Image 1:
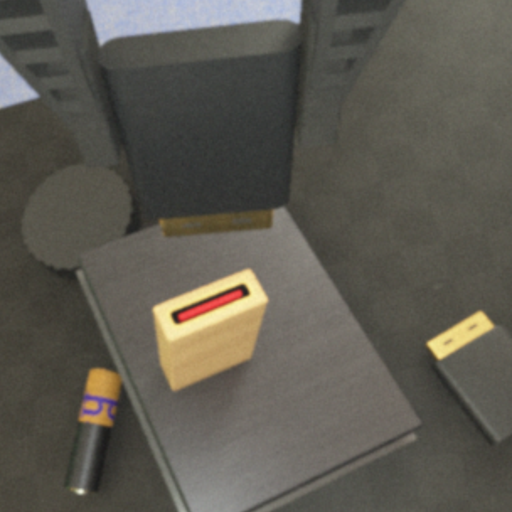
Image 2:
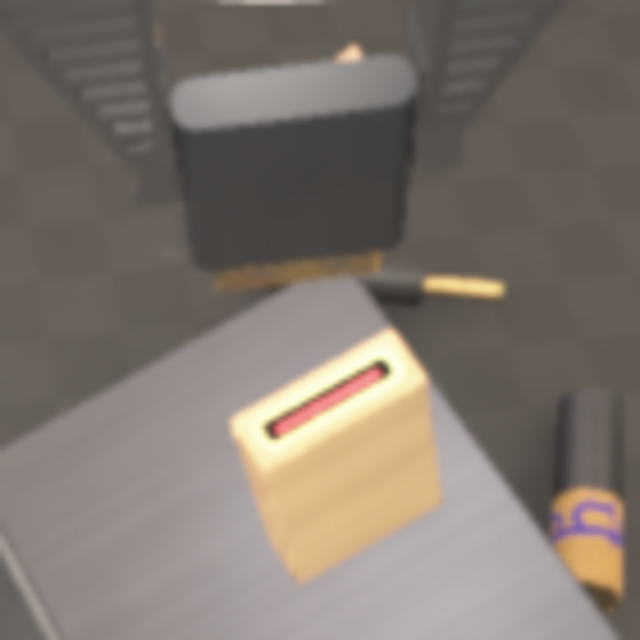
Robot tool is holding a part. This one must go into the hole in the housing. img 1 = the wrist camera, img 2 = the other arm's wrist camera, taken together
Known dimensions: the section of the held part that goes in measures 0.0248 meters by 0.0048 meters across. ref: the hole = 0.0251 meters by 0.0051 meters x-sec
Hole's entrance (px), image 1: (210, 303)

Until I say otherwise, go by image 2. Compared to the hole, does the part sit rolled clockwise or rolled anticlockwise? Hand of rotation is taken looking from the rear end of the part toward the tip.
Clockwise

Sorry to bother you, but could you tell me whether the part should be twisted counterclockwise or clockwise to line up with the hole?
Counterclockwise
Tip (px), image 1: (217, 225)
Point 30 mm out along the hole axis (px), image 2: (304, 302)
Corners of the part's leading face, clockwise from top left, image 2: (213, 265), (377, 246), (381, 273), (217, 293)
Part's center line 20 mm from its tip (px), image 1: (210, 158)
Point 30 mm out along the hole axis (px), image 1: (215, 246)
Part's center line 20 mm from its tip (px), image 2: (295, 194)

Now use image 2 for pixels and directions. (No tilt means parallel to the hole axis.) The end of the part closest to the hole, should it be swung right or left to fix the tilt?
It should be swung right.

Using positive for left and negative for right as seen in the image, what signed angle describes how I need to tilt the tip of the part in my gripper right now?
-6°
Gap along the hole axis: 38.9 mm
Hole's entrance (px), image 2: (327, 399)

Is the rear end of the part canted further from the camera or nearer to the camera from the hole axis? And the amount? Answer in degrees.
4° nearer

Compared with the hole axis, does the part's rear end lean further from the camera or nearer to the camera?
Nearer
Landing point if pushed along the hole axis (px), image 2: (327, 399)
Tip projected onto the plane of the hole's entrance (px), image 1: (210, 304)
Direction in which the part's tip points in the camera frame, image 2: [0.09, 0.36, 0.93]
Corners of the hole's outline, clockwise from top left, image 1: (168, 312), (245, 281), (252, 295), (175, 326)
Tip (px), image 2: (297, 269)

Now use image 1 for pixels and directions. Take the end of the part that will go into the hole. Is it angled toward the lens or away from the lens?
Toward the lens

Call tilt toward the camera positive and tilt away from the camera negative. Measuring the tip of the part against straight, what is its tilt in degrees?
+3°

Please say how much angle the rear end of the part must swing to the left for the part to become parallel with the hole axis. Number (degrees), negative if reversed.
-7

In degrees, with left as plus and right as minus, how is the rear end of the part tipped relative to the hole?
+7°
